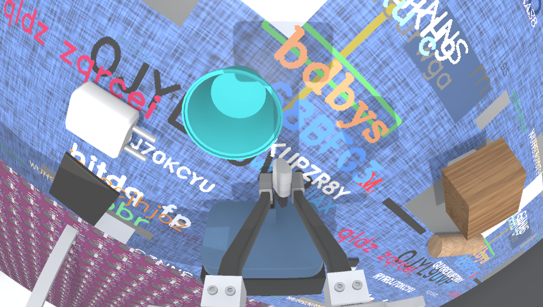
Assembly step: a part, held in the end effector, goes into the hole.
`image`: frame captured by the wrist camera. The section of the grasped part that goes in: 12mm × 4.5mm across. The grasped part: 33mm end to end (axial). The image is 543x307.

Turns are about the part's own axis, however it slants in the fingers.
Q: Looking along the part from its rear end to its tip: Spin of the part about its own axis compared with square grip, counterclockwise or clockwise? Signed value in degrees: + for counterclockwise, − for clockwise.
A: 26
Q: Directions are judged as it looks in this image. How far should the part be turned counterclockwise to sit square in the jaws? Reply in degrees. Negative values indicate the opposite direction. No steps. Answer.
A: -26
